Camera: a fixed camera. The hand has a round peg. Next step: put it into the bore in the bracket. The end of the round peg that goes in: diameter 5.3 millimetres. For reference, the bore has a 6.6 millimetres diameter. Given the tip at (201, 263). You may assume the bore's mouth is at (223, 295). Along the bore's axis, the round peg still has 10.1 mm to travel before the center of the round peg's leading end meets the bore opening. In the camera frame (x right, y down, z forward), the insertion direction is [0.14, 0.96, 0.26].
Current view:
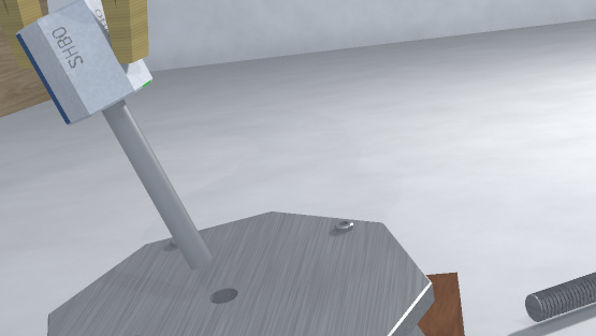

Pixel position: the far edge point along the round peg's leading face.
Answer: (201, 259)
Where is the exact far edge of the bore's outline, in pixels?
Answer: (222, 289)
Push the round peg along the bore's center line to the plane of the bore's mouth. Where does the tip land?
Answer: (210, 303)
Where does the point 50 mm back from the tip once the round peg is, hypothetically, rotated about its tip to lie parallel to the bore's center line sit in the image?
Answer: (157, 48)
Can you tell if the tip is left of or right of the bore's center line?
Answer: Left
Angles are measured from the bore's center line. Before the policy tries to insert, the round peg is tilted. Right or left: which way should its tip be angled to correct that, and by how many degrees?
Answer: Left, 17 degrees
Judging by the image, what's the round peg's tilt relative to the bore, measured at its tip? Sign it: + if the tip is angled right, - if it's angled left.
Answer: 17°
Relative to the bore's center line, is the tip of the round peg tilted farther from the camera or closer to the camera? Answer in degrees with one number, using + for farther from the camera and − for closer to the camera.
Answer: -11
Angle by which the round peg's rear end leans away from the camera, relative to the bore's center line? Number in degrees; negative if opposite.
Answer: 11
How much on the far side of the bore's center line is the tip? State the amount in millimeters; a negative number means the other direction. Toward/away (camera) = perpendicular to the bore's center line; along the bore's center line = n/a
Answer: -1.8
